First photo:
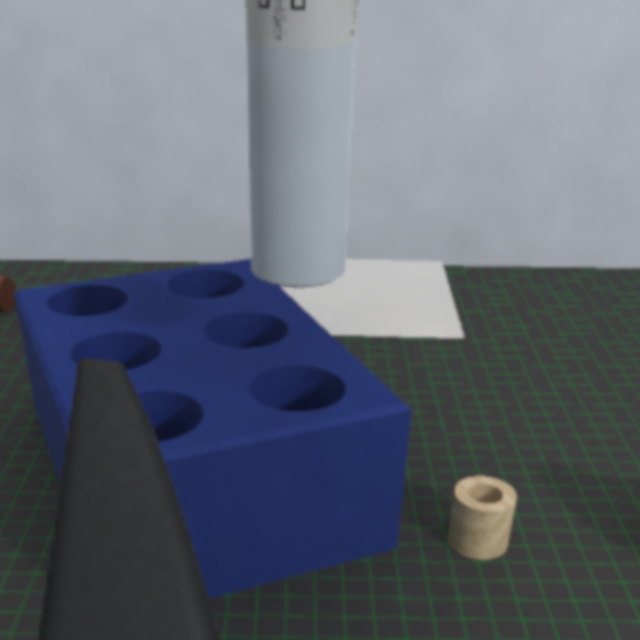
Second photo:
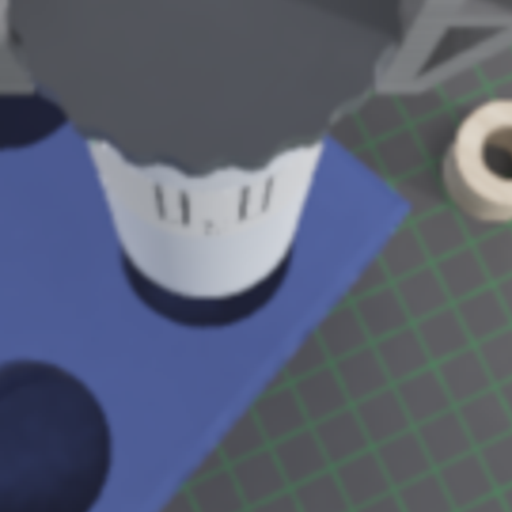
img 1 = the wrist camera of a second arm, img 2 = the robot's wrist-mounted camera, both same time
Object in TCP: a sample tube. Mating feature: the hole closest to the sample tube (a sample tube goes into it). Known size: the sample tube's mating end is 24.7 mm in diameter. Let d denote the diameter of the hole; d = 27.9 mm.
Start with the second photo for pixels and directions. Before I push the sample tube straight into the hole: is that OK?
Yes. It's lined up and straight, so guide it straight in.
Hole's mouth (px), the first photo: (297, 387)
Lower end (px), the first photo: (298, 271)
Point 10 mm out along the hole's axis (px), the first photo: (298, 355)
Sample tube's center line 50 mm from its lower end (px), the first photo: (300, 60)
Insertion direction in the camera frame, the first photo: [-0.01, 0.82, 0.58]
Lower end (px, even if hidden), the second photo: (205, 206)
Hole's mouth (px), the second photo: (205, 239)
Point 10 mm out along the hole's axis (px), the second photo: (205, 229)
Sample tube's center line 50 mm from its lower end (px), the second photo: (205, 130)
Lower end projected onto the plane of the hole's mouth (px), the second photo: (205, 244)
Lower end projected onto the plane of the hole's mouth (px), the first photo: (296, 388)
